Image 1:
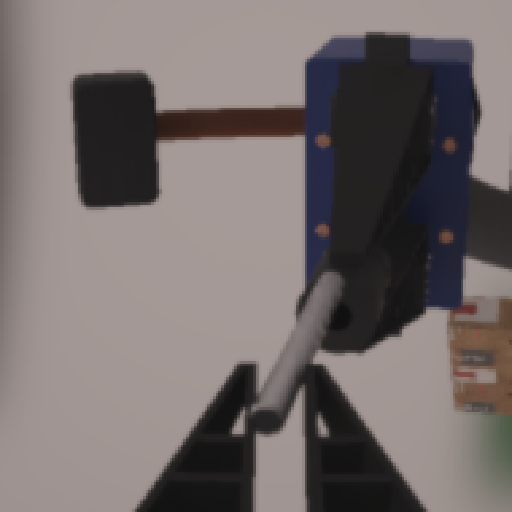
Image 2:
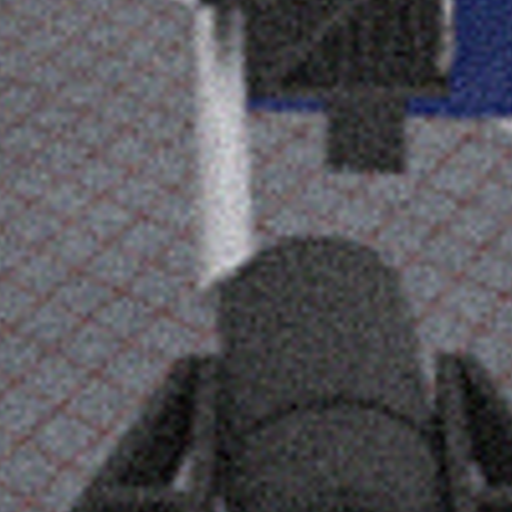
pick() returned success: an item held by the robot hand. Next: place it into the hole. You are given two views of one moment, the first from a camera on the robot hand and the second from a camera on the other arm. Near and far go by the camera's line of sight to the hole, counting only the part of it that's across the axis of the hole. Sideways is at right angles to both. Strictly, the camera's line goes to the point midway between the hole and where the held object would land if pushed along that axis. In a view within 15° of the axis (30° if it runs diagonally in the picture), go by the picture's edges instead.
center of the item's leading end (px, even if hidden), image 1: (331, 283)
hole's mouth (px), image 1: (336, 316)
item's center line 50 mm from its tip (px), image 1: (291, 368)
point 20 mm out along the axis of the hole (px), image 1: (323, 347)
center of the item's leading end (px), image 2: (226, 297)
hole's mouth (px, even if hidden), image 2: (313, 313)
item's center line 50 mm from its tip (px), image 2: (218, 61)
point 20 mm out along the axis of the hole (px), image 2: (302, 206)
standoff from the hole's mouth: 1.8 mm
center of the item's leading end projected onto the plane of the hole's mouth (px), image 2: (227, 308)
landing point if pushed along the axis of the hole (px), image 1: (332, 281)

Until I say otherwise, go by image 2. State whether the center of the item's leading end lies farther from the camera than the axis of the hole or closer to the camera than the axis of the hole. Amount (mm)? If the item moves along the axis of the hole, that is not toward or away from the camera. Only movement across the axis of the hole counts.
closer, 1.5 mm

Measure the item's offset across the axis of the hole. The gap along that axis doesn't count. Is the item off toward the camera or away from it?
toward

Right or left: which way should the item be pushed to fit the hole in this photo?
It should be pushed to the right.

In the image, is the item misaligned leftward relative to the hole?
Yes

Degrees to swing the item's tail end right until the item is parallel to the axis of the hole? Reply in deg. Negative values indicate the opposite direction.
0
